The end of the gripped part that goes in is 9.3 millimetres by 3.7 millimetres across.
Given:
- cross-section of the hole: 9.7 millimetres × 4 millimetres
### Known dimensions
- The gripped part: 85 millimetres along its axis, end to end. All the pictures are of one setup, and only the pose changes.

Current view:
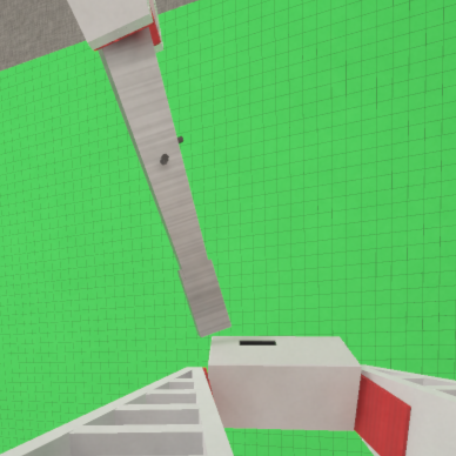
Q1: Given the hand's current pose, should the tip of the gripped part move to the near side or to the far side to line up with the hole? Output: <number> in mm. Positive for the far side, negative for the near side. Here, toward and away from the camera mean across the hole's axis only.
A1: -0.3
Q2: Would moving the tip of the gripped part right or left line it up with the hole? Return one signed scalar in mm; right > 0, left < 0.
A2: 11.9
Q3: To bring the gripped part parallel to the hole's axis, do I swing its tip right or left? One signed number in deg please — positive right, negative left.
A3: -17

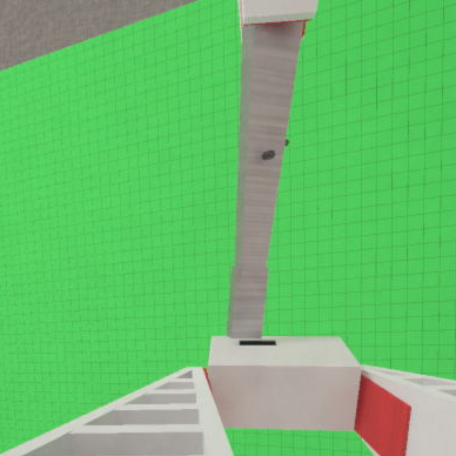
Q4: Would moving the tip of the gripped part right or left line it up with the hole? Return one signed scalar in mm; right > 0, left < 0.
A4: 3.9
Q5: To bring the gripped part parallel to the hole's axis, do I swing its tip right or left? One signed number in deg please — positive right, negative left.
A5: 4

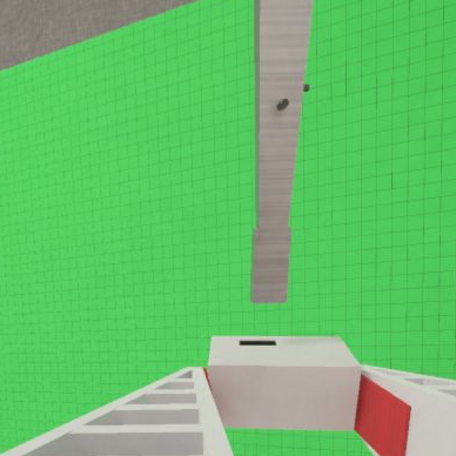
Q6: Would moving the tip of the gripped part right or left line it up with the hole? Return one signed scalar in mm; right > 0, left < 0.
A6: -2.4
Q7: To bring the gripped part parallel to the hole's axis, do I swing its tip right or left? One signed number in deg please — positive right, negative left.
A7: 0

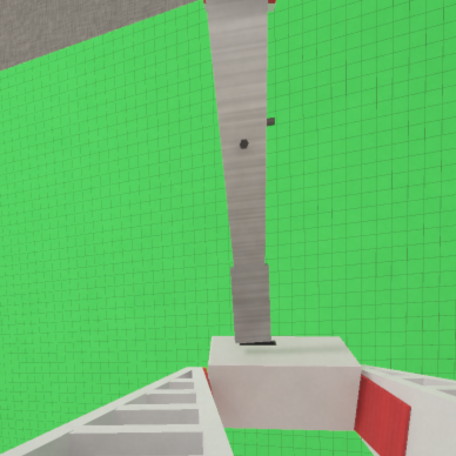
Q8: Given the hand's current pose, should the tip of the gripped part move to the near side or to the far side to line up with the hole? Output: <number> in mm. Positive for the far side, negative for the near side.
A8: 8.2
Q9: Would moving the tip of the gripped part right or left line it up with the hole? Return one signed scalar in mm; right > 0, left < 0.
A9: 1.3
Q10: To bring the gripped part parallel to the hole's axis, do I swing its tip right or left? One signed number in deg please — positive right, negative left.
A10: -4

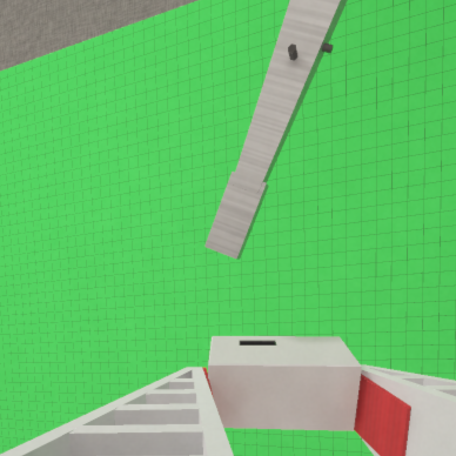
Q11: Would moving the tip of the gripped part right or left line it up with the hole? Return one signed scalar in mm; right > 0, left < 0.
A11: 10.0
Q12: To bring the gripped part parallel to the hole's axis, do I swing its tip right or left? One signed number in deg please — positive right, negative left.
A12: 21

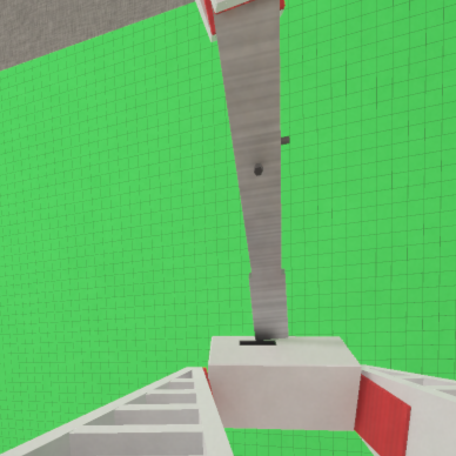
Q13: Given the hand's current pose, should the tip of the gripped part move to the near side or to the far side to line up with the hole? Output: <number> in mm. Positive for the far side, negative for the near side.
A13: -3.3
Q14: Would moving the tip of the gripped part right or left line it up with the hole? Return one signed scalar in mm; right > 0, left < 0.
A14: -3.8
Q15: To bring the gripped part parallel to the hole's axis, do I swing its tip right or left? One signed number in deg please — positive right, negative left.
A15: -6

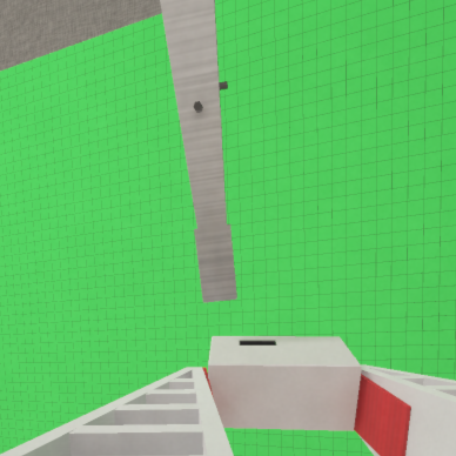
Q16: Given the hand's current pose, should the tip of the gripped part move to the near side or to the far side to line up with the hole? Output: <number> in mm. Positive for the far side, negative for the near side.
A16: -0.2
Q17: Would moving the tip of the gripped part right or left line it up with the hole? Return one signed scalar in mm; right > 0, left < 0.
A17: 10.4
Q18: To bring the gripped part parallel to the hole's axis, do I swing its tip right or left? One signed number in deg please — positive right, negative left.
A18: -6

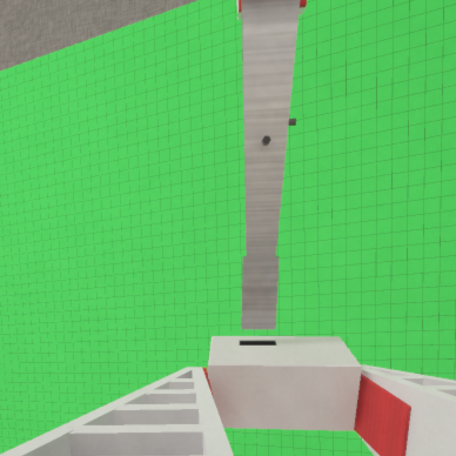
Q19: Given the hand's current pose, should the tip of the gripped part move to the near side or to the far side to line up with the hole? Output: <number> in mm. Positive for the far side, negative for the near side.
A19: 0.0
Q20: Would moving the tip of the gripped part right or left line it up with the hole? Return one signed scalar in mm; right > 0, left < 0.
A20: 0.0
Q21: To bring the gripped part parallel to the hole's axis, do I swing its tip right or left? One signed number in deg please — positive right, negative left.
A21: 0
